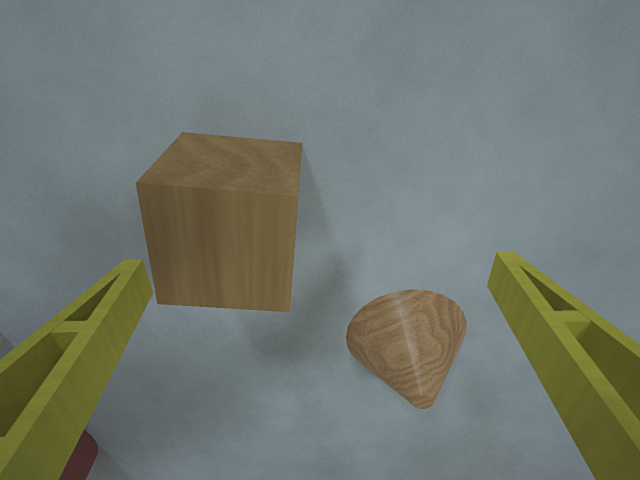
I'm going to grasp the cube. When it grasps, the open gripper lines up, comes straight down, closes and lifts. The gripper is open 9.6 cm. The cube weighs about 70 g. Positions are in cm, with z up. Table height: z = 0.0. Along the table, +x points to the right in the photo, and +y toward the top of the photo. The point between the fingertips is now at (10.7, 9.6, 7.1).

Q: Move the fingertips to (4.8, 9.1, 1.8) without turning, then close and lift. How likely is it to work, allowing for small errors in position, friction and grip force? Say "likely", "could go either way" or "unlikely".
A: unlikely

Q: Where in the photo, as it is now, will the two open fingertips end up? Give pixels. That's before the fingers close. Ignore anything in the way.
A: (51, 205) and (291, 200)

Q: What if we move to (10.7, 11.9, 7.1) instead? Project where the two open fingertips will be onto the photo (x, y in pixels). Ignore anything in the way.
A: (125, 203) and (514, 195)

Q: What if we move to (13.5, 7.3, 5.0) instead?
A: (263, 289) and (532, 284)

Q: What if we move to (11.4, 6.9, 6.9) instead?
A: (192, 339) and (490, 333)

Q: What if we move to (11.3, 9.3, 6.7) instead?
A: (175, 277) and (505, 270)
